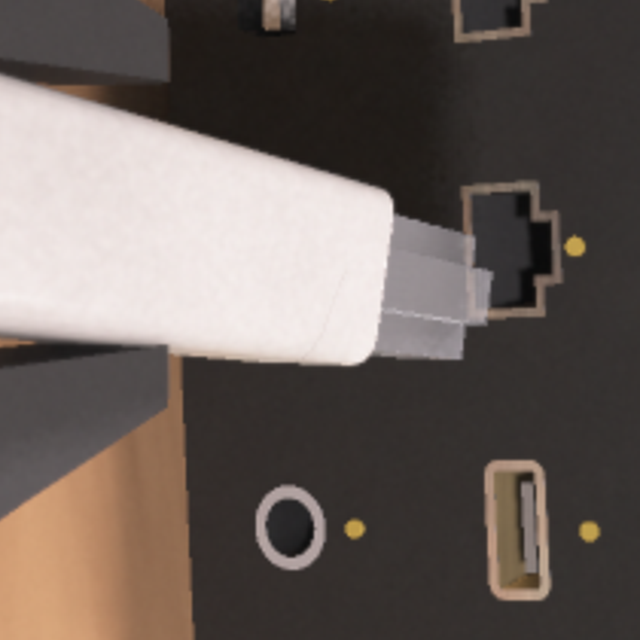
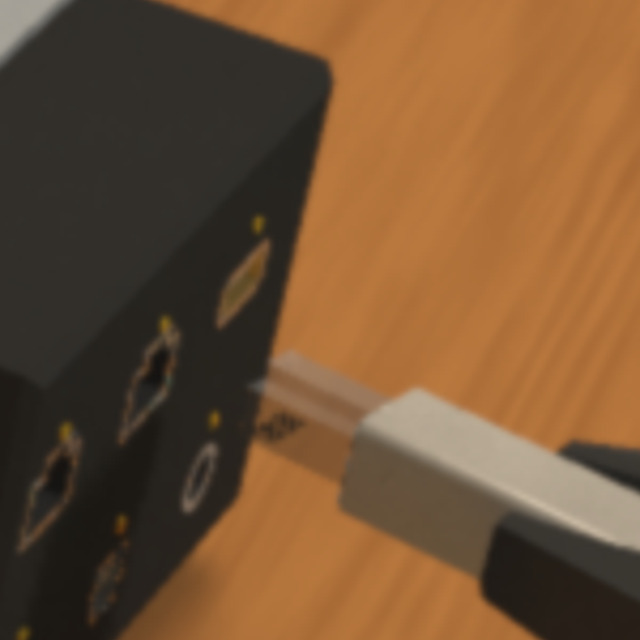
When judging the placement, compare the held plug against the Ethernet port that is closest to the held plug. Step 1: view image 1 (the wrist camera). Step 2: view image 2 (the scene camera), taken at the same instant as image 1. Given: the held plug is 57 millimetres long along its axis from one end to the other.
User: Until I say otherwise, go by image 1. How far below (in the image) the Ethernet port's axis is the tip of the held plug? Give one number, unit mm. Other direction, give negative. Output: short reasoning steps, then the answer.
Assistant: Tip at (440, 297), Ethernet port at (503, 250)
Gap along the axis ≈ 13.1 mm
Pushed straight in, it lands at (521, 289)
Its miss has a component of 39.9 px down in the image
Scale that way ≈ 9.46 px/mm
Offset = 39.9 / 9.46 = 4.2 mm
Answer: 4.2
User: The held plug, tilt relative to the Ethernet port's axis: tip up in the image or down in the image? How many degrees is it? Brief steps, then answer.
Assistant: Tip at (440, 297)
30 mm back along its center line: (165, 245)
If it were straight, that would be at (157, 327)
The difference has a component of 80.6 px up in the image
At about 14.22 px/mm, that's 80.6 / 14.22 = 5.7 mm
Its rear end leans asin(5.7 / 30) = 11° that way, so its tip points down in the image
Answer: down, 11°
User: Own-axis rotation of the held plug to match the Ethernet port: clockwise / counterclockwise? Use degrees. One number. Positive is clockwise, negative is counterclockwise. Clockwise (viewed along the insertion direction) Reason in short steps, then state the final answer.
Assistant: Across its tip, its midline runs from (432, 359) to (447, 237)
Matched to the Ethernet port, that would run from (435, 359) to (444, 237)
So it's rolled about 3° clockwise
Answer: -3
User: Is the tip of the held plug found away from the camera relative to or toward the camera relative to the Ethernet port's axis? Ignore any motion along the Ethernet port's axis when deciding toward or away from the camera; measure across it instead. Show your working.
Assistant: Image 1: tip at (440, 297), Ethernet port at (503, 250)
Image 2: tip at (267, 395), Ethernet port at (149, 385)
Let g be the gap along the axis, d the offset away from image 1's camera, and s the offset downward in image 1
s ≈ 4.2 mm
In image 1 it looks 5.8 mm out along the axis: 0.57 g + 0.82 d - 0.02 s = 5.8
In image 2 it looks 13.3 mm out along the axis: 0.97 g + 0.13 d + 0.2 s = 13.3
Solving: g = 13.1 mm, d = -1.9 mm
Answer: toward
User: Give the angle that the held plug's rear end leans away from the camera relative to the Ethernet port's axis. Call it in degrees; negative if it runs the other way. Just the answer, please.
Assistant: -1
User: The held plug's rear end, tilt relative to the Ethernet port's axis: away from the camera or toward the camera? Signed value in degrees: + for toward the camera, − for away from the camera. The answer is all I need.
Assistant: 1
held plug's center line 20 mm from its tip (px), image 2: (412, 466)
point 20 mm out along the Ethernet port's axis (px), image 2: (305, 445)
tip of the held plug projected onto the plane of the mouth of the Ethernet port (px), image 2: (166, 357)
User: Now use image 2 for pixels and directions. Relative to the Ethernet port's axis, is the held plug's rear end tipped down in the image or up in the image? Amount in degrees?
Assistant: down, 5°
